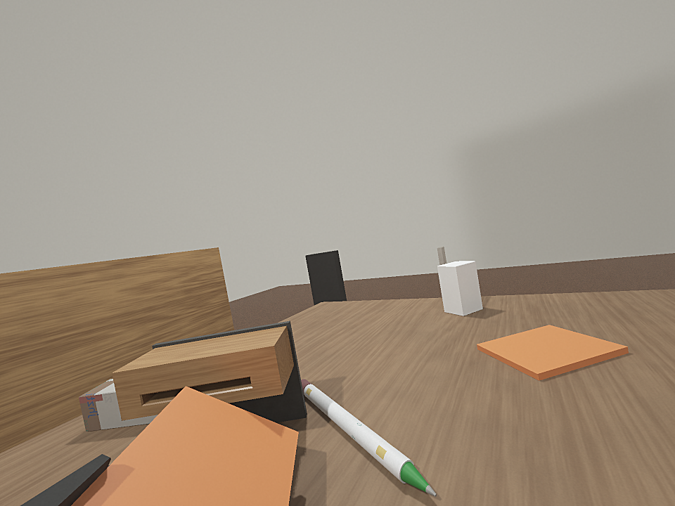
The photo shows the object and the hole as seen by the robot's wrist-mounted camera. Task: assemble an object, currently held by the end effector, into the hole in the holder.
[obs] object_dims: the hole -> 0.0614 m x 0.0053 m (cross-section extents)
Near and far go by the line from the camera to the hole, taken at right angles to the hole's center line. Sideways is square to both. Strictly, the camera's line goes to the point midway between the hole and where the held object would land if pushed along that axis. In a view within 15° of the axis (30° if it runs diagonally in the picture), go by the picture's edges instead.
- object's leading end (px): (241, 413)
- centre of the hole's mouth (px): (196, 391)
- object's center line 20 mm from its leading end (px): (227, 441)
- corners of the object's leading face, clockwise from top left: (185, 385), (298, 431), (294, 440), (181, 394)
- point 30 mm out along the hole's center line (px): (161, 427)
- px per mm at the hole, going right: 1.8
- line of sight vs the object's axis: 35°
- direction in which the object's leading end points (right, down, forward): [-0.05, -0.04, 1.00]
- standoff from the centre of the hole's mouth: 13.7 mm
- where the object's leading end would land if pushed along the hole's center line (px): (249, 398)
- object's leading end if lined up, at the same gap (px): (181, 405)

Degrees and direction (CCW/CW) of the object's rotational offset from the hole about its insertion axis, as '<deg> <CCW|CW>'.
34 CW

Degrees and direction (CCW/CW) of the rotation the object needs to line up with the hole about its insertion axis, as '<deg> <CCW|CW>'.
34 CCW

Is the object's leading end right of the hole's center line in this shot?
yes

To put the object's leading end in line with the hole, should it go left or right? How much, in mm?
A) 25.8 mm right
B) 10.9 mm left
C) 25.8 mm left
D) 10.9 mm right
C

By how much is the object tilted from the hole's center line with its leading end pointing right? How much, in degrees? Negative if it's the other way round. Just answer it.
-3

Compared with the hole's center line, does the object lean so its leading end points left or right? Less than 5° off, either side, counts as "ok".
ok
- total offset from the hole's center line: 30.0 mm
